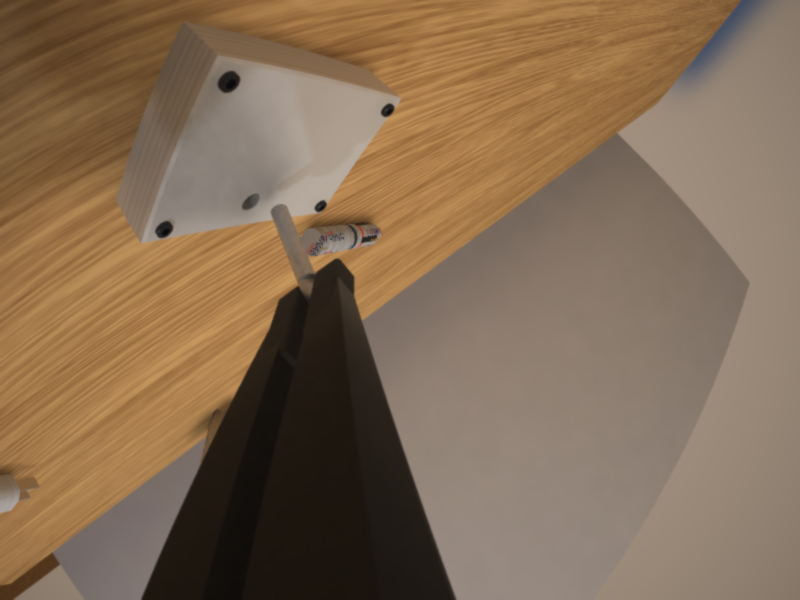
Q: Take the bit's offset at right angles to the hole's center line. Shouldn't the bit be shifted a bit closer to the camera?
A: Yes
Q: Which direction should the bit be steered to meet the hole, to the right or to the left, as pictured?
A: It should be steered to the left.
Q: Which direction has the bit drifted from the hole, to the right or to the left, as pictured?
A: It has drifted to the right.
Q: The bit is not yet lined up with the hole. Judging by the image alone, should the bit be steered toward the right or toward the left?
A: Toward the left
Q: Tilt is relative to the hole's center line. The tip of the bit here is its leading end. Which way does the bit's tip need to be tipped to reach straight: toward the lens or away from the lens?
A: Toward the lens, by 15°.
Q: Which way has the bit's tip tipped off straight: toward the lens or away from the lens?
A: Away from the lens, by 15°.
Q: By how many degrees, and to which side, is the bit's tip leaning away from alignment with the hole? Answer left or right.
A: 14 degrees, right
